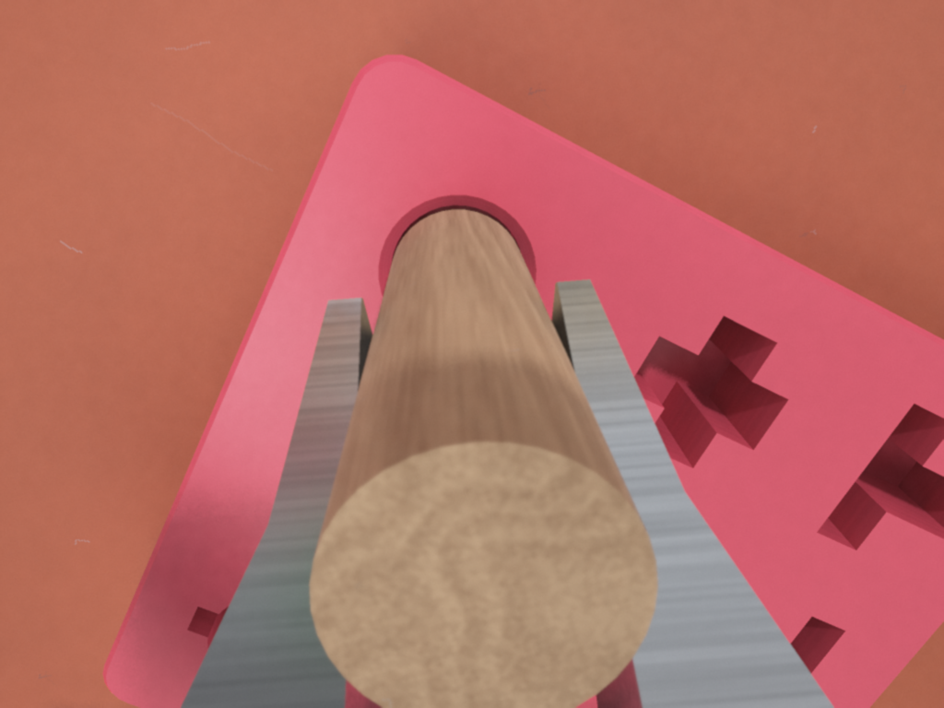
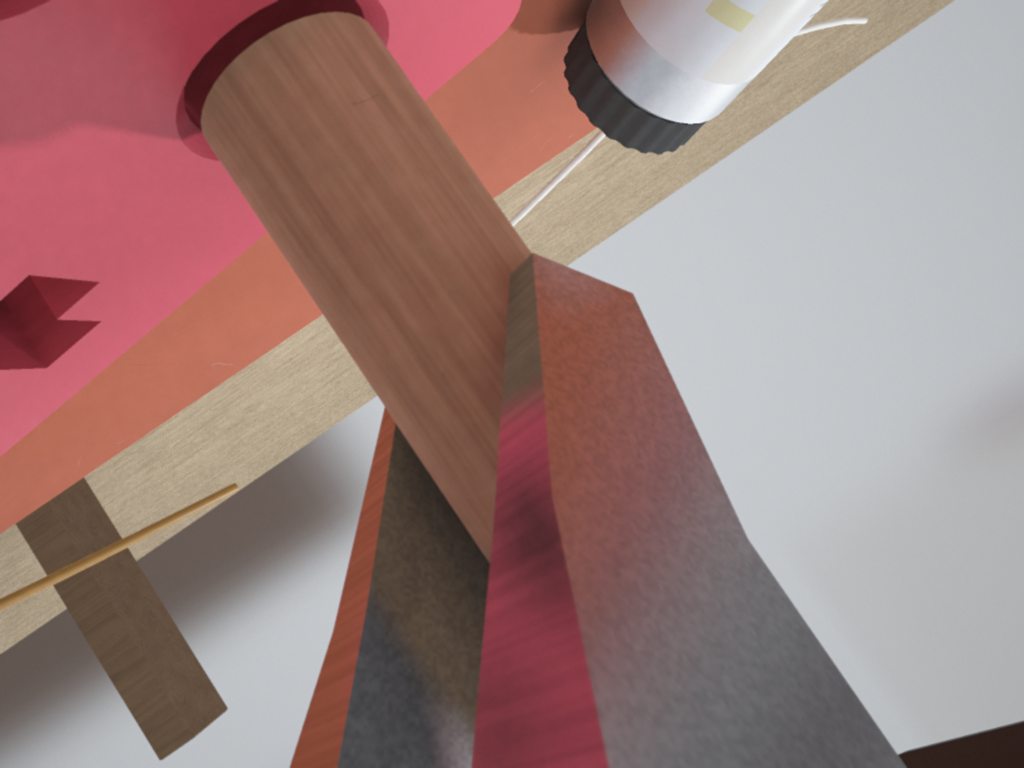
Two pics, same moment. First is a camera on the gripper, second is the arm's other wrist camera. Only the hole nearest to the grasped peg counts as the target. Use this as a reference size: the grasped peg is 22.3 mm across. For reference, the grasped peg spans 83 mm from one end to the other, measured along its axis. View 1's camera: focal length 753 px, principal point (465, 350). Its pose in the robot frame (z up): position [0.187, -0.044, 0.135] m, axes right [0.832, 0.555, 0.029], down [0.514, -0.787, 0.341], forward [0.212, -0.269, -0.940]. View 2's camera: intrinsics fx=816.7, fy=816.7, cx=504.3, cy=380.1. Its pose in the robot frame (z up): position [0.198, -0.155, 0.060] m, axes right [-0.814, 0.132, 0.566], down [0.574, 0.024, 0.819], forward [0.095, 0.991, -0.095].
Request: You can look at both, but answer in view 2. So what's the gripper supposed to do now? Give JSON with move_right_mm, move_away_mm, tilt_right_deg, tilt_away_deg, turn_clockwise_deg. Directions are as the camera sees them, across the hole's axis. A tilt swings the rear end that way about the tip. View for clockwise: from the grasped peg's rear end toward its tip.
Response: {"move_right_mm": 0.0, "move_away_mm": 0.0, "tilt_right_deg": 0, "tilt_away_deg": 0, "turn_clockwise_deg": 0}
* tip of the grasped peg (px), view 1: (457, 276)
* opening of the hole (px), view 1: (457, 274)
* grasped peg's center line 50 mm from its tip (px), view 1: (467, 393)
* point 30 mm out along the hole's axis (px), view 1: (461, 330)
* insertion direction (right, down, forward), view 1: [-0.03, -0.34, 0.94]
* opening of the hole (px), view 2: (288, 81)
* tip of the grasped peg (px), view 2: (293, 89)
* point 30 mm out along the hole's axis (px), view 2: (438, 299)
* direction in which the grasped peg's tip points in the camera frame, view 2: [-0.57, -0.82, 0.09]
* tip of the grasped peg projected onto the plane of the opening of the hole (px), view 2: (288, 81)
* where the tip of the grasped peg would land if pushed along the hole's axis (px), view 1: (457, 274)
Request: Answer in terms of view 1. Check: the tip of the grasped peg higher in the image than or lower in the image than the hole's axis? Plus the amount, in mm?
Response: 0.0 mm
